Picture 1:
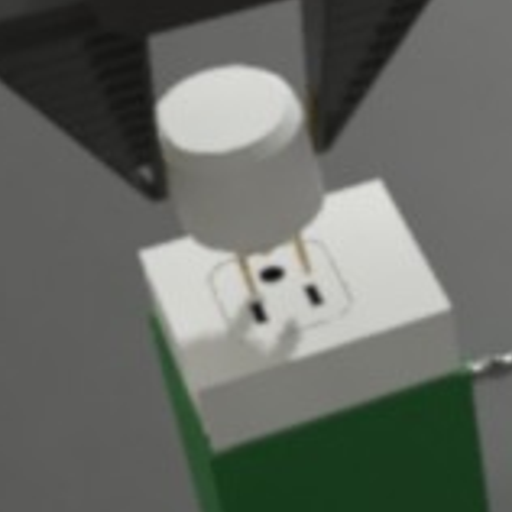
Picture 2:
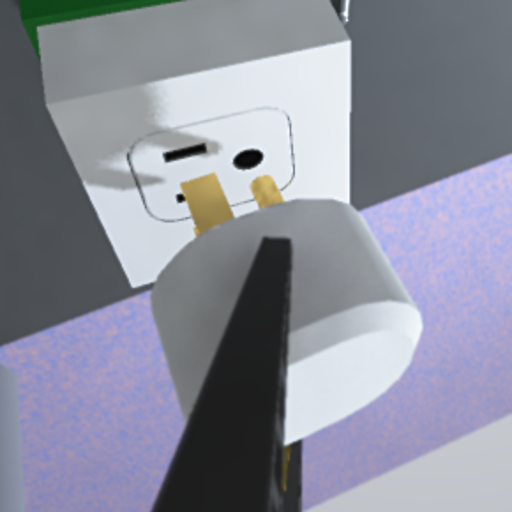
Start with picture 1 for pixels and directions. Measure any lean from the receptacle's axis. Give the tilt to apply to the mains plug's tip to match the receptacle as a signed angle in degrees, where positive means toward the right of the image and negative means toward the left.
-5°
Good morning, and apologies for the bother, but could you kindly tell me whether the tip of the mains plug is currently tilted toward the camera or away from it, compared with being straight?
Toward
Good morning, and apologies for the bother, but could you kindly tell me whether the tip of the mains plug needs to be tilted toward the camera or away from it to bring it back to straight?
Away
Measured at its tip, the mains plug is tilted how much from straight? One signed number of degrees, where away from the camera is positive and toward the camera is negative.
-4°
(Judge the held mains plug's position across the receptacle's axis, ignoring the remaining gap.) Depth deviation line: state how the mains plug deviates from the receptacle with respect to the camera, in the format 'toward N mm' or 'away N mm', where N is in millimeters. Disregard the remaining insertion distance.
away 0.8 mm
